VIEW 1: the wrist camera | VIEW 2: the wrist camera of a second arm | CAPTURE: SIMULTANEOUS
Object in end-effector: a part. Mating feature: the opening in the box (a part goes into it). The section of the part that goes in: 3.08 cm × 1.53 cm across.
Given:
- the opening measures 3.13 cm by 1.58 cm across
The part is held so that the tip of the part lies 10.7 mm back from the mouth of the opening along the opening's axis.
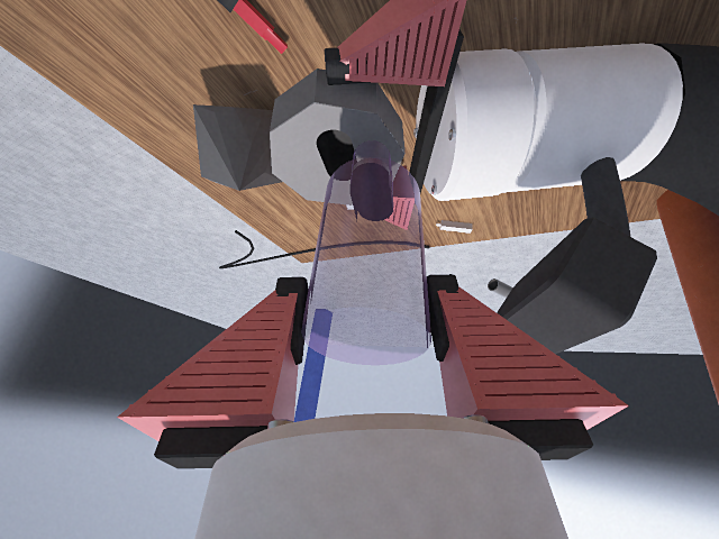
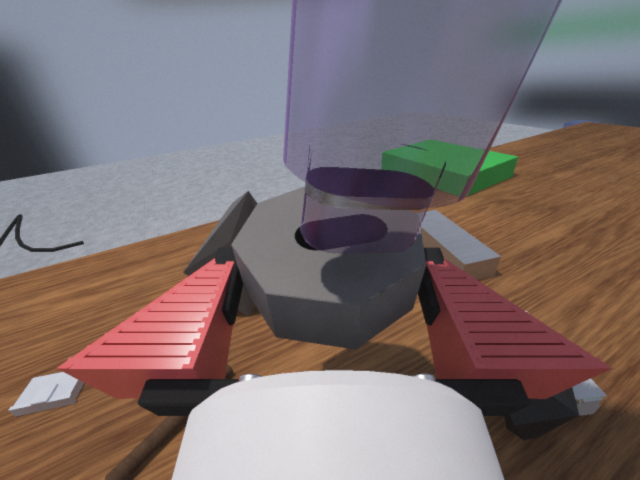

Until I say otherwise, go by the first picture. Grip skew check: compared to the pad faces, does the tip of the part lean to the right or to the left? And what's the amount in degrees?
Right, 4°
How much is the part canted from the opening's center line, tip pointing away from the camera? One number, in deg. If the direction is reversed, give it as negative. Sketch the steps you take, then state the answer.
If it were straight, the part would be seen about 47° from end-on
It's seen about 37° from end-on
Its tail end leans 47 - 37 = 10° nearer to the camera, so its tip points further from the camera
Final answer: 10
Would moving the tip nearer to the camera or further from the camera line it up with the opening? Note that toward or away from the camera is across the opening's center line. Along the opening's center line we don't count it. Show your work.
The first picture: tip at [374, 170], opening at [338, 157]
The second picture: tip at [357, 235], opening at [341, 231]
Let g be the gap along the axis, d the offset away from the first picture's camera, and s the offset to the right in the first picture
s ≈ 16.0 mm
In the first picture it looks 4.5 mm out along the axis: 0.7 g + 0.71 d - 0.05 s = 4.5
In the second picture it looks 4.3 mm across the axis (right is positive): -1.0 d + 0.08 s = 4.3
Solving: g = 10.6 mm, d = -3.0 mm
Final answer: Further
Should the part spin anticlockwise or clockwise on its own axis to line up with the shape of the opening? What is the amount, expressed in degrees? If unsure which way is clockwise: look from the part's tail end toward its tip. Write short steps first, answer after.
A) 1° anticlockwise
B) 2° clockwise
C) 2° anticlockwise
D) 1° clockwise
Across its tip, its midline runs from [357, 172] to [391, 169]
Matched to the opening, that would run from [358, 172] to [390, 168]
So it's rolled about 2° clockwise
Final answer: C
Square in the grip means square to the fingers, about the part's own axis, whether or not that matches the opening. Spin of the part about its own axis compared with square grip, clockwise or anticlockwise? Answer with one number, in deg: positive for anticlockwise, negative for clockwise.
9
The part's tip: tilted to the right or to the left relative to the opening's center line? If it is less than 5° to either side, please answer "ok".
ok
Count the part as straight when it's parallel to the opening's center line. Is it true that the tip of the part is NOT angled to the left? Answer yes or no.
yes
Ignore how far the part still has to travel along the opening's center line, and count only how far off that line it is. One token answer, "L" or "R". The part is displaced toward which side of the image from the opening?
R
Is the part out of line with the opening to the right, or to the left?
right
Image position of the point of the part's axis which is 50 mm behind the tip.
[369, 262]
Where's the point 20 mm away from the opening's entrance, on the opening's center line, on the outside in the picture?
[337, 192]
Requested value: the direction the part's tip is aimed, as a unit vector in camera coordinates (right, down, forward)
[0.06, -0.81, 0.58]
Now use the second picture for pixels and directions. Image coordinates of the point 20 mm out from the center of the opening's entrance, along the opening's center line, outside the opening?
[342, 175]
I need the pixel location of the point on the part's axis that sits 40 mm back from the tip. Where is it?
[403, 57]
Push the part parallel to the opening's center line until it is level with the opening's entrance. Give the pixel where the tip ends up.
[355, 264]
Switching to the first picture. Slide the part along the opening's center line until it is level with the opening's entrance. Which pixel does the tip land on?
[373, 152]
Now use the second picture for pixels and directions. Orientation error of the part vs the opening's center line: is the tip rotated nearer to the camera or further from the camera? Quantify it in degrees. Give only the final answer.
Nearer, 5°
